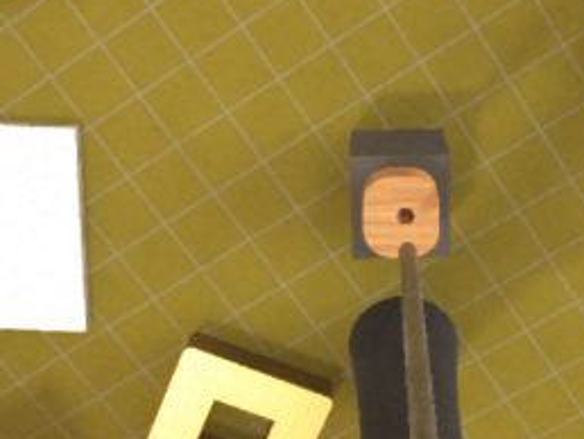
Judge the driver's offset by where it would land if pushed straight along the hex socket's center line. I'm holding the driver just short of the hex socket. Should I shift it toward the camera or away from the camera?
I should shift it toward the camera.
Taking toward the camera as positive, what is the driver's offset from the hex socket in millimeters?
-3.6 mm
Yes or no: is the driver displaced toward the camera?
No
